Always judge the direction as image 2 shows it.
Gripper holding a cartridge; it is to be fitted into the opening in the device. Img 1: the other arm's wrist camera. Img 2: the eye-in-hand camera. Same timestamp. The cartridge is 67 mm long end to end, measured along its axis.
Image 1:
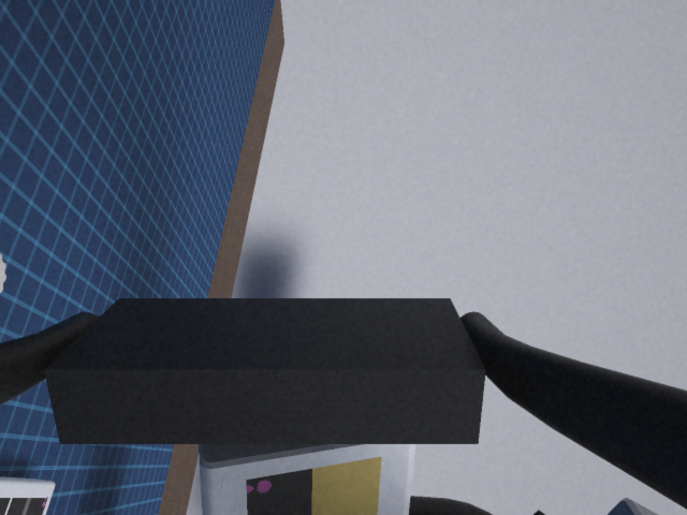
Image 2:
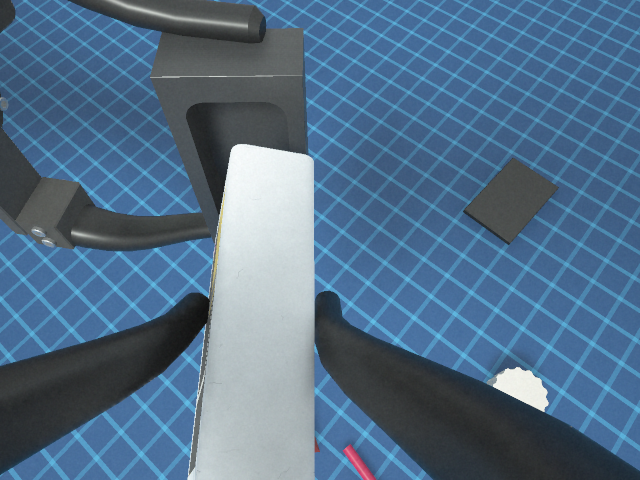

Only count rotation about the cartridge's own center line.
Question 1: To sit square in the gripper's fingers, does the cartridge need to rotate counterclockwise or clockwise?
counterclockwise
